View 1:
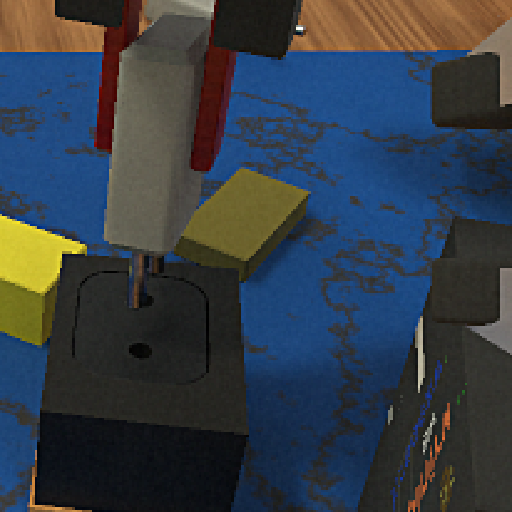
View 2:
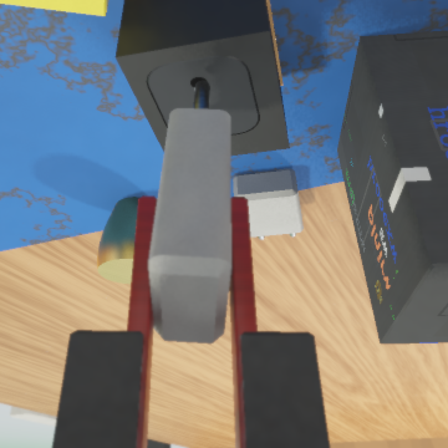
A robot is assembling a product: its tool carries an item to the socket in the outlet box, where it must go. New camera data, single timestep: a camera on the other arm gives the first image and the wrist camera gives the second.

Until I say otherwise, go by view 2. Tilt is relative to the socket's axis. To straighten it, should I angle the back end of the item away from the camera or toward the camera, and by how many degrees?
Away from the camera, 10 degrees

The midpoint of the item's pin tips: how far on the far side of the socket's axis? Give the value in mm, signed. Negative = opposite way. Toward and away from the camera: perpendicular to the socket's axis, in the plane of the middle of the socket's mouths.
-5.1

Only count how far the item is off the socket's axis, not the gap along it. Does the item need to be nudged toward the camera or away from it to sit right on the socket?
Away from it

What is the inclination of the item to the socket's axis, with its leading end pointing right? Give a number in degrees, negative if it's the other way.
+3

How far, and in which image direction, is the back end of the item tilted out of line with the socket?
3° to the left

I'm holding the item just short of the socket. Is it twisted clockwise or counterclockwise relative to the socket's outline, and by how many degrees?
Clockwise, 14 degrees.

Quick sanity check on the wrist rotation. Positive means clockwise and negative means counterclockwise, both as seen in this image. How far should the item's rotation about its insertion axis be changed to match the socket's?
-14°

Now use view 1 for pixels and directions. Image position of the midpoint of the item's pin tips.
[145, 288]

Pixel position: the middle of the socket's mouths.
[141, 324]

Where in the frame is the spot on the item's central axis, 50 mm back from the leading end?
[167, 90]

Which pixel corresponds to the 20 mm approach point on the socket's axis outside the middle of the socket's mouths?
[150, 259]

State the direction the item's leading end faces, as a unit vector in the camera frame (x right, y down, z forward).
[-0.03, 0.89, 0.45]

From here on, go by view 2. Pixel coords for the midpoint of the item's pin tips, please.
[202, 109]

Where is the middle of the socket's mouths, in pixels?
[205, 101]

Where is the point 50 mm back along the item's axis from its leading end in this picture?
[192, 254]

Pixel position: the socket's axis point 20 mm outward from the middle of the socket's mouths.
[206, 153]

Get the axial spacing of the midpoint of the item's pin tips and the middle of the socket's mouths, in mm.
7.2 mm

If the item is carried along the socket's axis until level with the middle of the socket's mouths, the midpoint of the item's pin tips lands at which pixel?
[201, 91]

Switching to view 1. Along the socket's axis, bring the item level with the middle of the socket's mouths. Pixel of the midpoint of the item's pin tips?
[142, 311]
